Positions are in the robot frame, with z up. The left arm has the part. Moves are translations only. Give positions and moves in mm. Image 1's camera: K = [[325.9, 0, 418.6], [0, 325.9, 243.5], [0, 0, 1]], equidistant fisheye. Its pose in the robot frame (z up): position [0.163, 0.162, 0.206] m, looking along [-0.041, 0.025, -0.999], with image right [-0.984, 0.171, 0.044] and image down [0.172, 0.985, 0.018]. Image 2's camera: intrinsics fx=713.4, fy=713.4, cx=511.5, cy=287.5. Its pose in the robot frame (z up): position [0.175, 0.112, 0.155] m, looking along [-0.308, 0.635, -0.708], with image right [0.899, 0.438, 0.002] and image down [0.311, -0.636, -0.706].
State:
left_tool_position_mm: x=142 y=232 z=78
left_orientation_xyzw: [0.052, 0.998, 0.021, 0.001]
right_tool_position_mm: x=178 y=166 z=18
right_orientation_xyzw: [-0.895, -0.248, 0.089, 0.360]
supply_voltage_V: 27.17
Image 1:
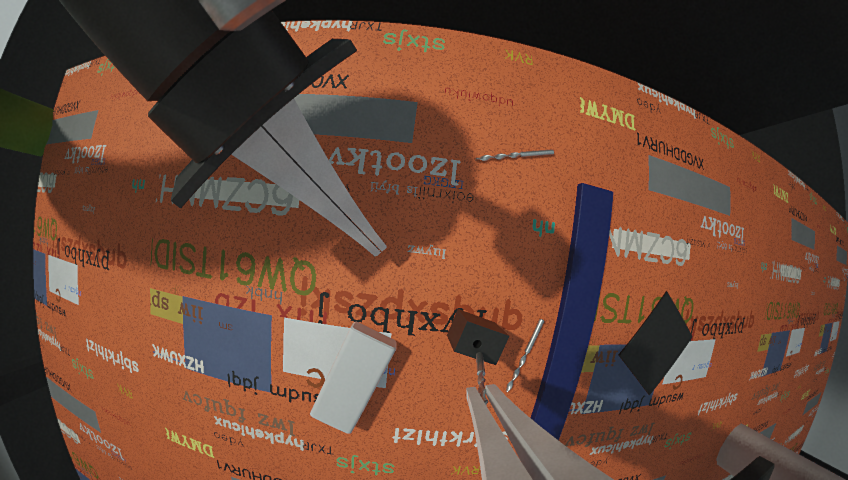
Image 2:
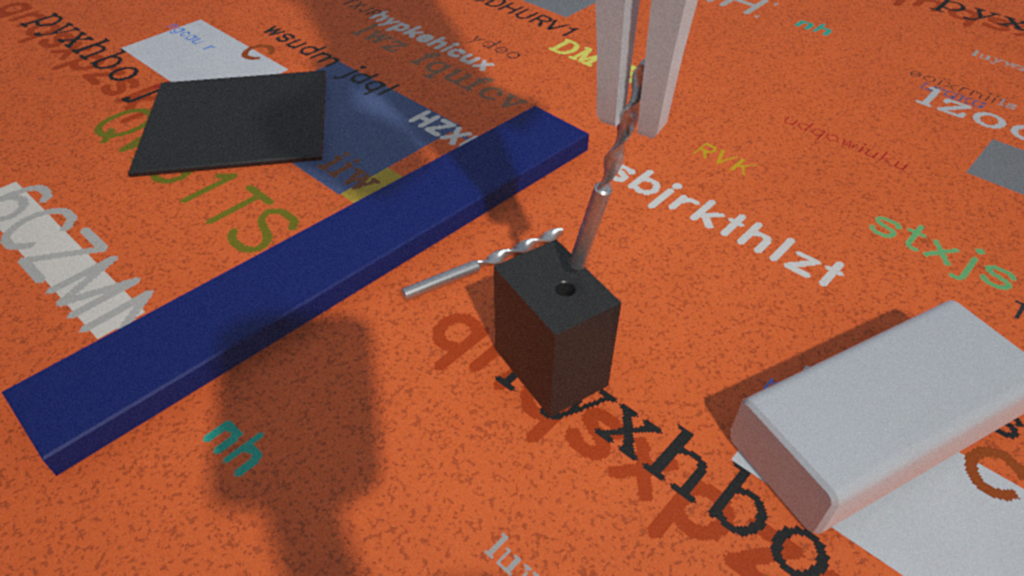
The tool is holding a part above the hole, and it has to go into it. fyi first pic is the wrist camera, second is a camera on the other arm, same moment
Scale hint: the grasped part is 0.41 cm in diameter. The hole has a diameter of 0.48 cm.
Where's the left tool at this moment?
x=142 y=232 z=78

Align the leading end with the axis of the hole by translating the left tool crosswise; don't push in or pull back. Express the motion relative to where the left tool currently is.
x=0 y=-5 z=0
